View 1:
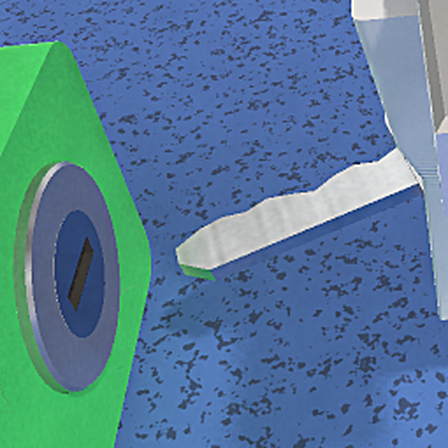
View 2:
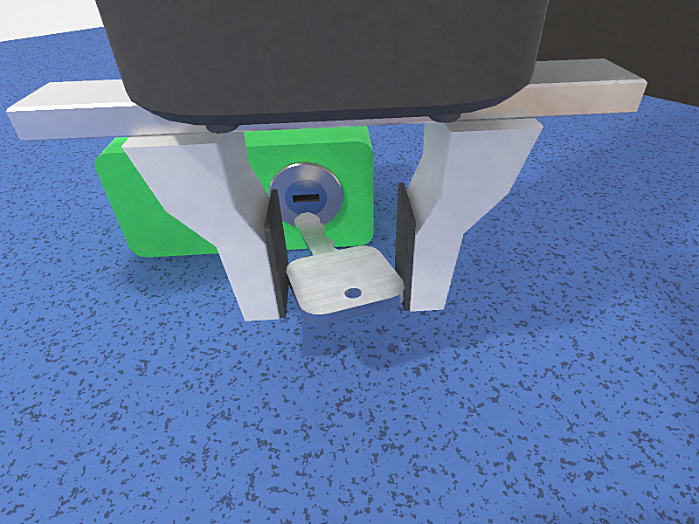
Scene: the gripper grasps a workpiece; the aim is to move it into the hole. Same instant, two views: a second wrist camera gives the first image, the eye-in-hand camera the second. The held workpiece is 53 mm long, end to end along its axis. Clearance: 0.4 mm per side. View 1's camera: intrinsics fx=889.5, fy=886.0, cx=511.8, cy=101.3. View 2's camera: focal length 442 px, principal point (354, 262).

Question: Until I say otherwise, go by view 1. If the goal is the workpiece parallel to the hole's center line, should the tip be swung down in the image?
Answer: No
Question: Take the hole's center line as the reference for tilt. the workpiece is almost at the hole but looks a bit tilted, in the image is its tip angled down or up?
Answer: its tip is angled down.
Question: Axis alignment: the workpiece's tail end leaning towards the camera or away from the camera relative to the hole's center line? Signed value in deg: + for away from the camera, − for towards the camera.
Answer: 6
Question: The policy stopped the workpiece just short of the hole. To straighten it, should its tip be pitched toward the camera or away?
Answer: Its tip should be pitched away from the camera.
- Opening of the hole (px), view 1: (80, 273)
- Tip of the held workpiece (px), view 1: (180, 261)
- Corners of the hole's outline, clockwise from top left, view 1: (85, 235), (93, 252), (75, 312), (67, 296)
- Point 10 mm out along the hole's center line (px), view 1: (173, 261)
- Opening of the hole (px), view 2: (306, 198)
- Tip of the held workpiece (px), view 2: (305, 215)
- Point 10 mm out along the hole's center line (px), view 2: (305, 213)
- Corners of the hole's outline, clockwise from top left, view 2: (292, 195), (318, 193), (319, 201), (293, 202)
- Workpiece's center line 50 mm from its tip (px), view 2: (357, 304)
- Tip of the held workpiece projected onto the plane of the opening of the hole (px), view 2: (306, 198)
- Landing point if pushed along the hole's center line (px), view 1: (81, 274)
